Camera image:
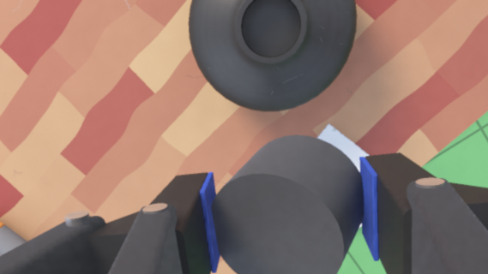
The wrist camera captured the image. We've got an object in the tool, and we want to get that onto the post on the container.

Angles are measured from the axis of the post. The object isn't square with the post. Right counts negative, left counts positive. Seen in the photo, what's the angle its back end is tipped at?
21°
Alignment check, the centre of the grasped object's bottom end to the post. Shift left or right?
Left
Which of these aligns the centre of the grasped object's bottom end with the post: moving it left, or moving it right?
Left
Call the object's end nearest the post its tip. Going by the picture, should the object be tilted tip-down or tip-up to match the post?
tip-down
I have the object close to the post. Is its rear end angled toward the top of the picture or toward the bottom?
Bottom
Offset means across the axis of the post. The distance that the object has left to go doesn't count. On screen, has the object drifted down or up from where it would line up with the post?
Down
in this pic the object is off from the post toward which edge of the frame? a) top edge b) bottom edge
b
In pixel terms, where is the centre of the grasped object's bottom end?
[303, 193]
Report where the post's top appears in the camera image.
[270, 26]
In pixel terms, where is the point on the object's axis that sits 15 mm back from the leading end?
[283, 223]
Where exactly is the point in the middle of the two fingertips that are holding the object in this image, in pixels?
[288, 202]
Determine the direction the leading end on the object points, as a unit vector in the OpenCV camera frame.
[0.44, -0.52, 0.73]
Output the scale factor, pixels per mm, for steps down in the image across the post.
2.9
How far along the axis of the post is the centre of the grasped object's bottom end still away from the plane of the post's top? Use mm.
Hard to tell from nearly end-on: probably 71 to 93 mm. A side view would settle it.
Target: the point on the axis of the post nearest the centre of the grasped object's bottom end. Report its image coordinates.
[269, 21]
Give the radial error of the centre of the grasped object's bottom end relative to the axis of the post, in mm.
42.0
